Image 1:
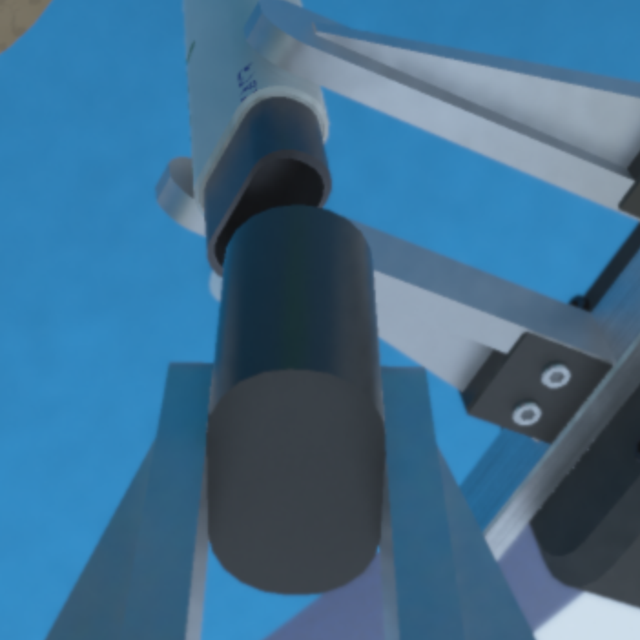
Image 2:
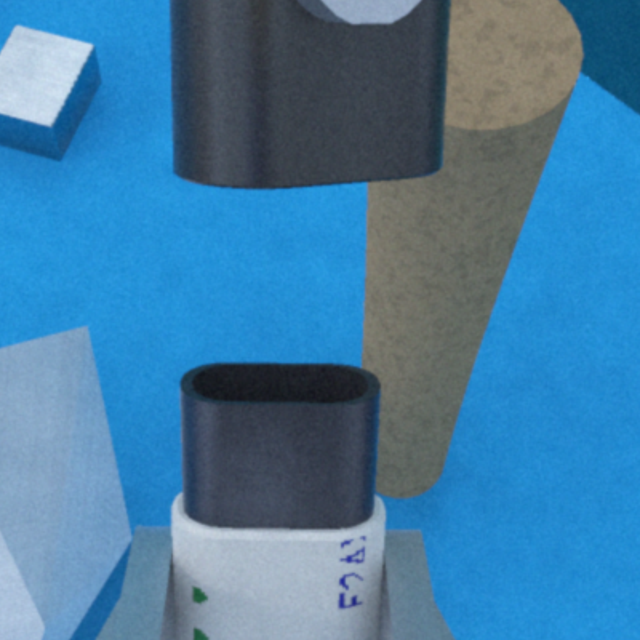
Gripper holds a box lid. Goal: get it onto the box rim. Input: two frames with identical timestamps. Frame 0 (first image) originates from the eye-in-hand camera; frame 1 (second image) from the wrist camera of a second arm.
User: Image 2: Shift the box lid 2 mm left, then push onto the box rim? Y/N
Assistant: No. Swing the box lid's back end 6° closer to the camera, pivoting on its leading end. Twist it 28° clockwise, as seen from its back end. Then make that move, and guide it straight on.
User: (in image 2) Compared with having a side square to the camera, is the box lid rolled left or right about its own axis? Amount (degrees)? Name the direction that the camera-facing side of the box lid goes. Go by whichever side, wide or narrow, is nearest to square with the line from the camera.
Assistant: right, 29°
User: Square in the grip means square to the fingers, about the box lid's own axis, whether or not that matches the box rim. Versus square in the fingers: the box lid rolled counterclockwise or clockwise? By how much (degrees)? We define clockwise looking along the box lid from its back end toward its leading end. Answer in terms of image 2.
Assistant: 0°
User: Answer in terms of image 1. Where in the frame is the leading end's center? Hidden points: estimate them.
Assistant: (297, 309)
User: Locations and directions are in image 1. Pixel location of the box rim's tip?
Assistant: (268, 220)
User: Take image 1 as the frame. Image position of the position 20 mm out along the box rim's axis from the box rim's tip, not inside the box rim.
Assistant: (281, 313)
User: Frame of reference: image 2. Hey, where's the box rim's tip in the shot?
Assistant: (280, 383)
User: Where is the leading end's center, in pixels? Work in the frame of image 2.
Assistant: (309, 171)
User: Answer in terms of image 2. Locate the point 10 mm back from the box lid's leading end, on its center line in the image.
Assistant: (311, 60)
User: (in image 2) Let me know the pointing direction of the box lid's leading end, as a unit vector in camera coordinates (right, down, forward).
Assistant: [-0.01, 0.94, 0.34]
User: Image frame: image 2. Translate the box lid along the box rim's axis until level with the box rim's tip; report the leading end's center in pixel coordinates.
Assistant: (304, 385)
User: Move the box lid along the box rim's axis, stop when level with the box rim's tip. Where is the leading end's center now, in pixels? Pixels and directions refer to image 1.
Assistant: (281, 205)
